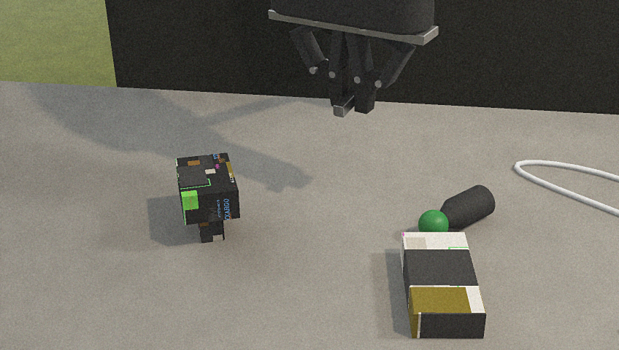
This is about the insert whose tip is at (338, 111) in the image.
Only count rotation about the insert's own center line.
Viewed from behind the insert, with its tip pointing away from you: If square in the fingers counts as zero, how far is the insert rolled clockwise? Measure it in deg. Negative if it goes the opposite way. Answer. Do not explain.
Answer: -3
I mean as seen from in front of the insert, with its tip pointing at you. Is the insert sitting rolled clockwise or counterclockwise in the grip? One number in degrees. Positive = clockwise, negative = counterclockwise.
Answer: 3
